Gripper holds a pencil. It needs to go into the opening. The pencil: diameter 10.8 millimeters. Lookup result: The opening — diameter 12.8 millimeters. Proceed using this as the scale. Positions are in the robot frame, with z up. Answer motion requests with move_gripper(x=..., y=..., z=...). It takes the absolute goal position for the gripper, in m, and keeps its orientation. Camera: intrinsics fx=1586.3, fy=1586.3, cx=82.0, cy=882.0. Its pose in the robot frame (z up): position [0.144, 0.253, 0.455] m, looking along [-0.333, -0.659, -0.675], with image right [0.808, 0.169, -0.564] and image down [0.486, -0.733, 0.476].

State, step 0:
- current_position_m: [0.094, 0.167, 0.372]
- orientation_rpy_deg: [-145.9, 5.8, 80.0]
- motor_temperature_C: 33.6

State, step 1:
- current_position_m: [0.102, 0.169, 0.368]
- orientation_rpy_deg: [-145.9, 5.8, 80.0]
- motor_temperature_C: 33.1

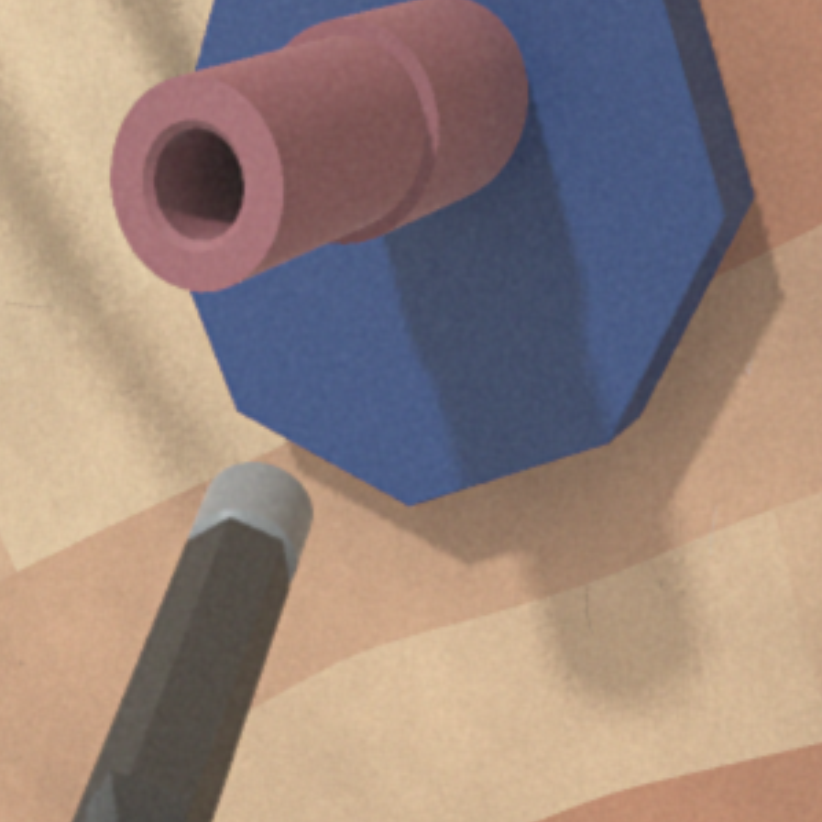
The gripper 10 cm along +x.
move_gripper(x=0.202, y=0.169, z=0.368)
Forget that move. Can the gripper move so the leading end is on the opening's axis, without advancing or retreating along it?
move_gripper(x=0.064, y=0.179, z=0.368)
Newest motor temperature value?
33.1 C
